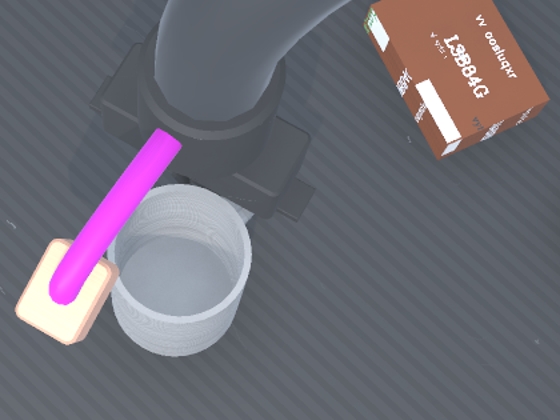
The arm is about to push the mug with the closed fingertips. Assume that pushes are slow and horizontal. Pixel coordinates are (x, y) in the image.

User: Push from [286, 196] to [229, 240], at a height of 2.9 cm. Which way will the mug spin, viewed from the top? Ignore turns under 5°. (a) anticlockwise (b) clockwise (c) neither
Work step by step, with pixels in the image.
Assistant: In the image, it goes mostly left.
The center of mass is at [184, 268]. Projected to the push's height, it's at [183, 273].
The push's line passes through the center of mass.
Pushing left, through the center of mass, slides it with almost no turn.
Answer: c
